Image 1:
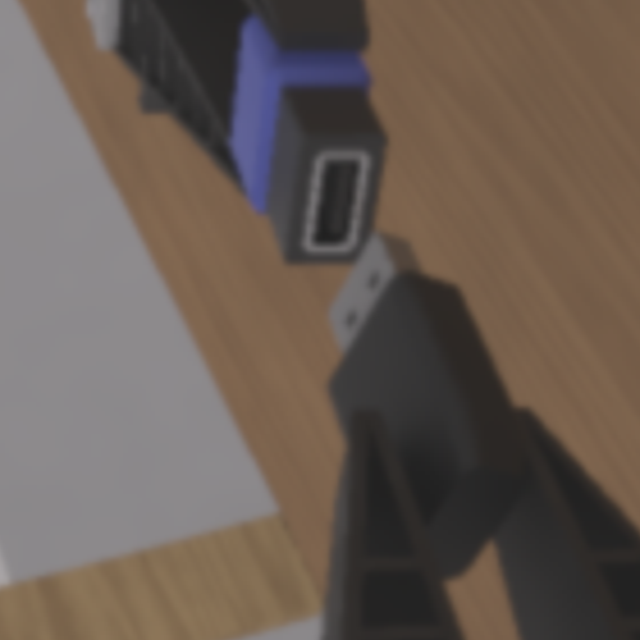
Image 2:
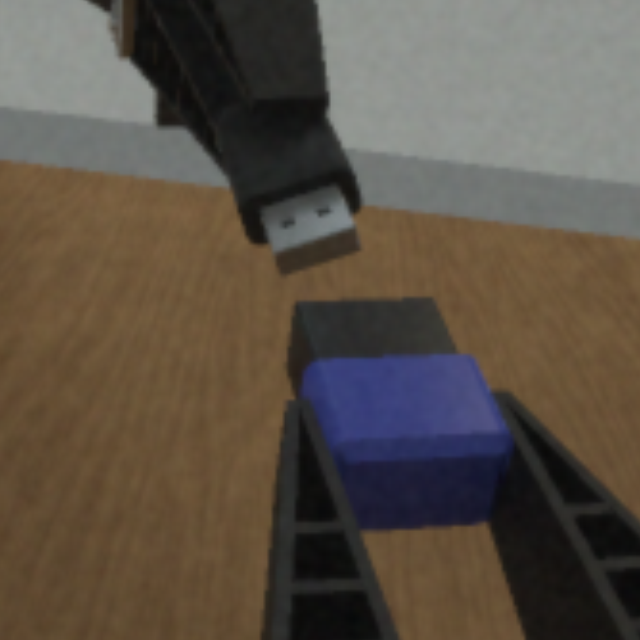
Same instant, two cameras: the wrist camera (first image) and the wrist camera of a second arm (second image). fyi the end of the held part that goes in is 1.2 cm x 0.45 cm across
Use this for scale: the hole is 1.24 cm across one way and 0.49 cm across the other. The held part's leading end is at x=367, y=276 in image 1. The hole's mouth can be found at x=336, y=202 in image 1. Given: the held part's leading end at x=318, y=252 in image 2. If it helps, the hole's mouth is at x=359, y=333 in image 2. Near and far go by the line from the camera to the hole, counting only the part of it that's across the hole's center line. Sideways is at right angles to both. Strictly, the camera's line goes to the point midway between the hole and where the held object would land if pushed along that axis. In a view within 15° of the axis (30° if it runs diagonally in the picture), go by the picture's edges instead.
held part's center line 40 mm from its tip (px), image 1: x=461, y=513
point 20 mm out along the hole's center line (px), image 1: x=374, y=296
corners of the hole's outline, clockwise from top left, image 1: x=322, y=157, x=362, y=157, x=348, y=245, x=310, y=245
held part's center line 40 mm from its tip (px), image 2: x=266, y=119
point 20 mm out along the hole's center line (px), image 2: x=327, y=250
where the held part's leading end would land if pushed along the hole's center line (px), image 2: x=347, y=329
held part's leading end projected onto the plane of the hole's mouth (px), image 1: x=332, y=190

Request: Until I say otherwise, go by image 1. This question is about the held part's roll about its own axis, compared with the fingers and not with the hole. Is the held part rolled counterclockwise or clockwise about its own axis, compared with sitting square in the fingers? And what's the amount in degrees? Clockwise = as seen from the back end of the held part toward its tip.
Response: clockwise, 20°

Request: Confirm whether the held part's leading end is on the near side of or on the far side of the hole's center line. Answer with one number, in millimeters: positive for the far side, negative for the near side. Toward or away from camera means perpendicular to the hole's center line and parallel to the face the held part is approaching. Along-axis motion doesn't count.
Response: -2

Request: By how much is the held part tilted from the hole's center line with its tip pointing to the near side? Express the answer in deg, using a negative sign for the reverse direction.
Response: 0

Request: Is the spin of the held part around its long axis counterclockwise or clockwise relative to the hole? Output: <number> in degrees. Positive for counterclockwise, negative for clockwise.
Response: -20

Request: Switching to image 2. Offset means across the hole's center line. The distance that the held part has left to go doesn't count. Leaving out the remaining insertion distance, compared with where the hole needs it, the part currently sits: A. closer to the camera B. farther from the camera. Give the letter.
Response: A

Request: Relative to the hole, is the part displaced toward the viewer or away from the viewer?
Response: Toward the viewer
